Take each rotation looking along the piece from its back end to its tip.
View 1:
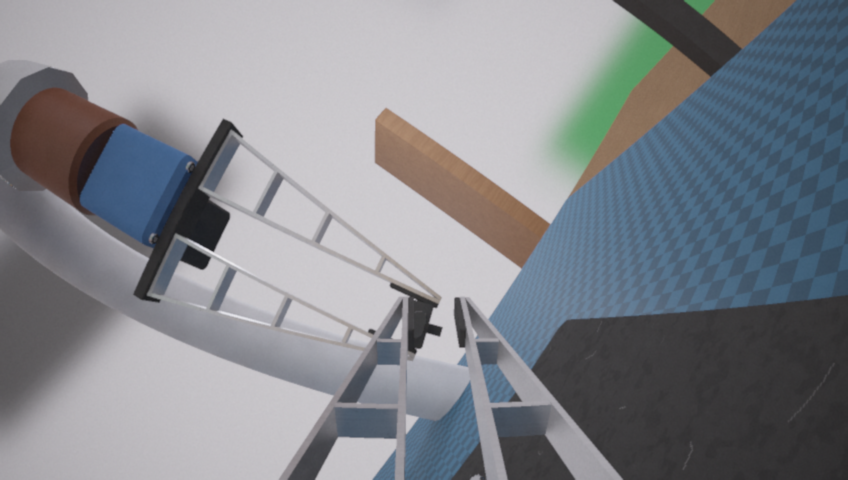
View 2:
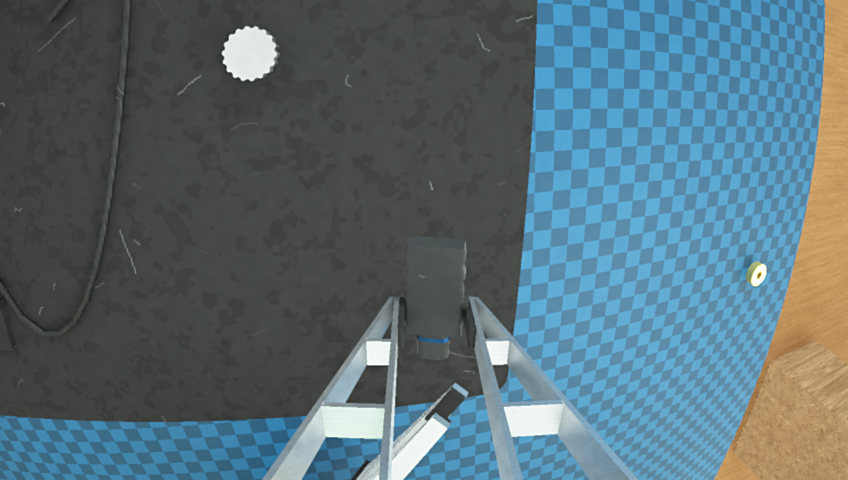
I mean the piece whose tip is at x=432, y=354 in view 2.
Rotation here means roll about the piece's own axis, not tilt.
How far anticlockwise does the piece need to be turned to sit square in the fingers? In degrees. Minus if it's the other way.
8.8
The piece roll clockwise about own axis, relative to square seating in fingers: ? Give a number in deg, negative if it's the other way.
8.8
